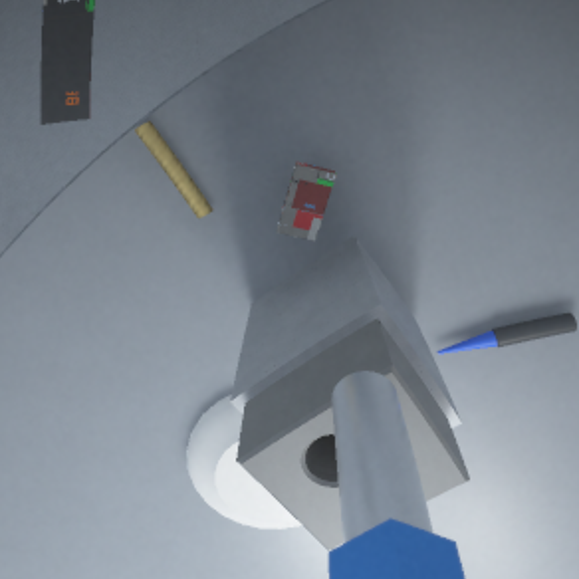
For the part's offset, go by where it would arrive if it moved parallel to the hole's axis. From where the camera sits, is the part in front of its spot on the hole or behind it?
in front
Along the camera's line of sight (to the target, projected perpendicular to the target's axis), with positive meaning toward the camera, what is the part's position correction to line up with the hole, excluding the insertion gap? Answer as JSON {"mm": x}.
{"mm": -29}
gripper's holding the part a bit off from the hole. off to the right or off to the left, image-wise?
to the right
